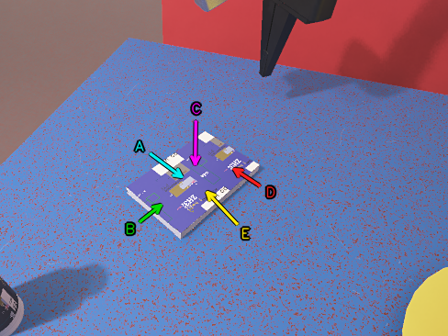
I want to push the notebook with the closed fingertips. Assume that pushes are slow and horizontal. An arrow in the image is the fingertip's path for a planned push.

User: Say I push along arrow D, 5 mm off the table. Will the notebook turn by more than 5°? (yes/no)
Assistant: yes

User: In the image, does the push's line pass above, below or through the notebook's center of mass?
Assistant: Above it

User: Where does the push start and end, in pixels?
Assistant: From [259, 185] to [234, 169]
